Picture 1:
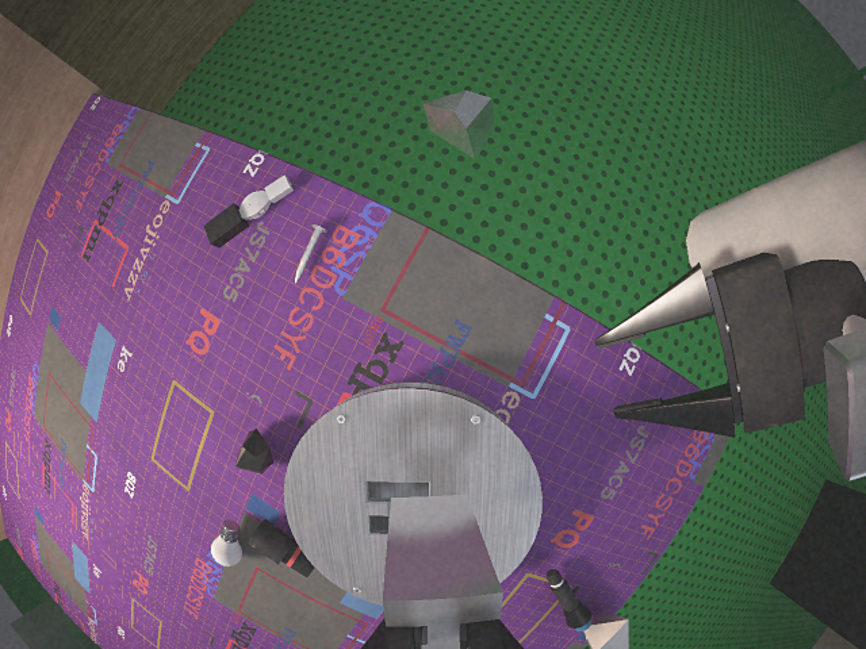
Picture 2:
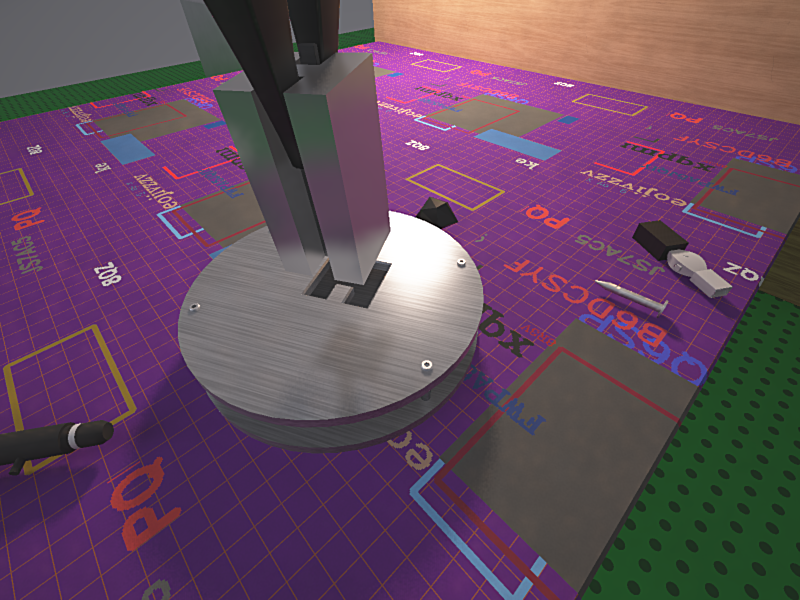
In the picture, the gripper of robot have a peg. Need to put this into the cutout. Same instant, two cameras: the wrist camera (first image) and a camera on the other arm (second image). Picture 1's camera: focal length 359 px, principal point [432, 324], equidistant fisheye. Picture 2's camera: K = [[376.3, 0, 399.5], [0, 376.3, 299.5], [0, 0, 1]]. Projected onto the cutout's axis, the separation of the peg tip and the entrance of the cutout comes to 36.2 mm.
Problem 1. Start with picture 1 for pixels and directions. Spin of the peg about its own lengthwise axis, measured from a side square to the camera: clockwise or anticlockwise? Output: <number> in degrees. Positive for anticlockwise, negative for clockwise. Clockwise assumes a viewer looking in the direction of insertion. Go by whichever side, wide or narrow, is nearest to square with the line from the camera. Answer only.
-4.1
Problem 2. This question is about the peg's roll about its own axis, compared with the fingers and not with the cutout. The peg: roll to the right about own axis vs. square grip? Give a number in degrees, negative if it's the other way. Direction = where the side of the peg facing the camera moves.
0.0
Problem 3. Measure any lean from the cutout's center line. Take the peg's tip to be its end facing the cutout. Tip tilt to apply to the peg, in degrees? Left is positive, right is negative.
-4.2°
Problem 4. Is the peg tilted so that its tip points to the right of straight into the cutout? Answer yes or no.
no
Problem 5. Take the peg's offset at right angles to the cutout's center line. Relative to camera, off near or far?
Near
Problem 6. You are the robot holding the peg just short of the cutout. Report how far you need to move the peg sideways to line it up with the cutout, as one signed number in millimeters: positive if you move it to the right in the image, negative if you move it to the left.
-19 mm
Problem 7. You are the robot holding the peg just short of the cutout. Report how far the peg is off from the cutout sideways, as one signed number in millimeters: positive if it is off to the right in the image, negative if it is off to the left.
+19 mm
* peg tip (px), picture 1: [430, 527]
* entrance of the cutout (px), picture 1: [398, 510]
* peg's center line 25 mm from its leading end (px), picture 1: [433, 555]
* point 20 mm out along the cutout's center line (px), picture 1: [394, 526]
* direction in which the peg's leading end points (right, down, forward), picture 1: [-0.07, 0.00, 1.00]
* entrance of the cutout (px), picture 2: [348, 278]
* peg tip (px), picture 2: [340, 250]
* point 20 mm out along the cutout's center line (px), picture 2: [344, 249]
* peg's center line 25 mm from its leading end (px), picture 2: [329, 204]
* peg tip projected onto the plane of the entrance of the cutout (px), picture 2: [349, 305]
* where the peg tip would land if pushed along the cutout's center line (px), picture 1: [430, 497]
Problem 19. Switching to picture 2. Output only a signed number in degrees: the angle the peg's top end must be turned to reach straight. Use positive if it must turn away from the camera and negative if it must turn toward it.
2.9
